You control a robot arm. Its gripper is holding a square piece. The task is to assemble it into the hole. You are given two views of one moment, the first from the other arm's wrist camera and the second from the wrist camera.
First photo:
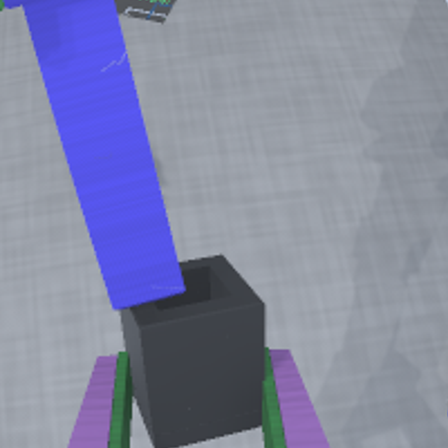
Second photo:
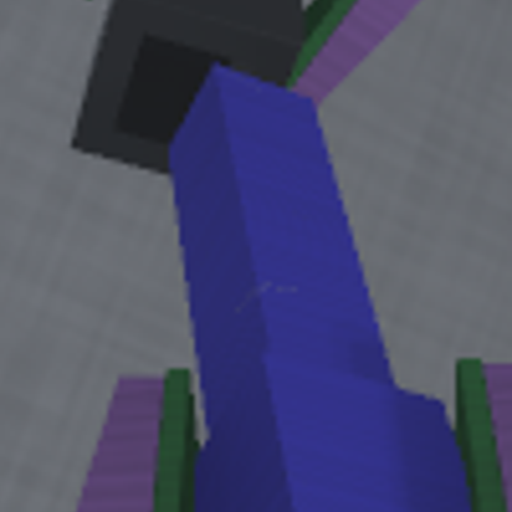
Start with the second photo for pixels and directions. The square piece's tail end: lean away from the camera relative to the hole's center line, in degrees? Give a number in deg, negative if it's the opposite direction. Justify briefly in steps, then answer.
If it were straight, the square piece would be seen about 30° from end-on
It's seen about 33° from end-on
Its tail end leans 33 - 30 = 3° farther from the camera, so its tip points closer to the camera
Final answer: 3
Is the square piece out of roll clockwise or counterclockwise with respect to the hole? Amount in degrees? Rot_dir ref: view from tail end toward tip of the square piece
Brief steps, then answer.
Across its tip, its midline runs from [195, 106] to [281, 136]
Matched to the hole, that would run from [193, 111] to [284, 130]
So it's rolled about 8° clockwise
Final answer: Clockwise, 8°
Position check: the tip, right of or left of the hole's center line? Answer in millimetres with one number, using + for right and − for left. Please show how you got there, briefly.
Tip at [239, 121], hole at [183, 98]
Gap along the axis ≈ 1.5 mm
Pushed straight in, it lands at [239, 115]
Its miss has a component of 57.9 px right
Scale that way ≈ 7.46 px/mm
Offset = 57.9 / 7.46 = 7.8 mm
Final answer: 7.8
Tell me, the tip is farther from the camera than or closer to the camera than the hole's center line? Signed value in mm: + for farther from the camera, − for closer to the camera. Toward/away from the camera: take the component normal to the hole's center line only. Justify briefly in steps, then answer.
The second photo: tip at [239, 121], hole at [183, 98]
The first photo: tip at [147, 287], hole at [185, 286]
Let g be the gap along the axis, d the offset away from the second photo's camera, and s the offset to the right in the second photo
s ≈ 7.8 mm
In the second photo it looks 2.1 mm out along the axis: 0.49 g + 0.87 d - 0.04 s = 2.1
In the first photo it looks 0.5 mm out along the axis: 0.89 g + 0.41 d - 0.2 s = 0.5
Solving: g = 1.4 mm, d = 2.0 mm
Final answer: 2.0
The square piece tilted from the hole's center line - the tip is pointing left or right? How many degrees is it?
Left, 8°
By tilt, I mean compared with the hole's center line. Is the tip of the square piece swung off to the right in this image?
No.
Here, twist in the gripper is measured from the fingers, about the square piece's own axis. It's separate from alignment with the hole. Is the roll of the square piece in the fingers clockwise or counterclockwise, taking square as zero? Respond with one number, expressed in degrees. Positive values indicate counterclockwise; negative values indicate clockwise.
-29
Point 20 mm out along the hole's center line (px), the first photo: [178, 195]
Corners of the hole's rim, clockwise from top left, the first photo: [141, 278], [209, 265], [232, 295], [158, 310]
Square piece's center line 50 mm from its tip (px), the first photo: [81, 45]
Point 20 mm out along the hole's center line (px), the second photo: [173, 177]
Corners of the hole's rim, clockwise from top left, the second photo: [143, 33], [255, 65], [220, 160], [113, 130]
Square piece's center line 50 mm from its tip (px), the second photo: [292, 372]
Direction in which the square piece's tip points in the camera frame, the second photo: [-0.18, -0.66, 0.73]
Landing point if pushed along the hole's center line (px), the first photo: [147, 293]
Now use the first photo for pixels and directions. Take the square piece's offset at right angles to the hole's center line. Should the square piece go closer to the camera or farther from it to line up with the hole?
Farther
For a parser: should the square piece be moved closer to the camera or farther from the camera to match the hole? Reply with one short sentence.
It should be moved farther from the camera.
